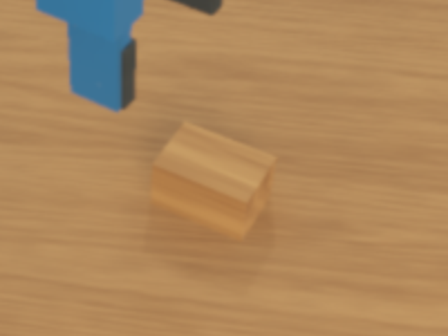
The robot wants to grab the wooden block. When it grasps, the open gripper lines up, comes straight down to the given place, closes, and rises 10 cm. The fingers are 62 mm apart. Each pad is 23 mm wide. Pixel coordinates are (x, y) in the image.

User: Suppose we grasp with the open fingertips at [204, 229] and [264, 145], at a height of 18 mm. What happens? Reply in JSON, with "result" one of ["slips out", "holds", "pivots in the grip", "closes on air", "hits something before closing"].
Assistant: {"result": "holds"}
